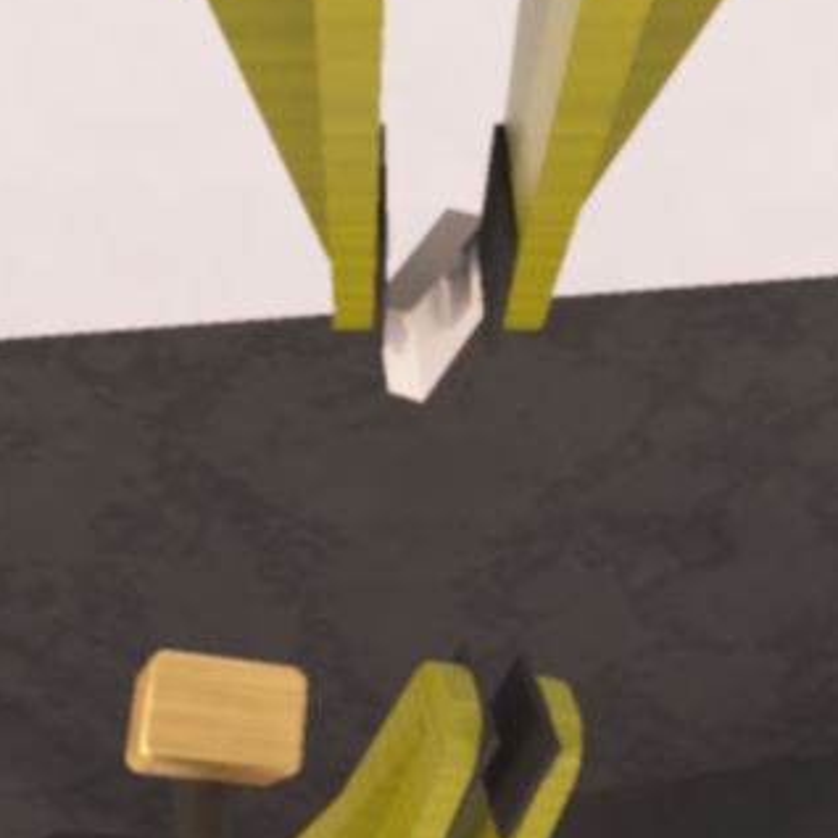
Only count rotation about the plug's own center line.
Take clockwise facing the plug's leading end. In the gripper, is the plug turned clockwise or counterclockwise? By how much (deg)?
Counterclockwise, 30°

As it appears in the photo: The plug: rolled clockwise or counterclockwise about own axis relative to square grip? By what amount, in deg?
Clockwise, 30°

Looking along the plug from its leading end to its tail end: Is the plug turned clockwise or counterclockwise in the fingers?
Counterclockwise

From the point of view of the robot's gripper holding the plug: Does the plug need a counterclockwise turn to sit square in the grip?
Yes
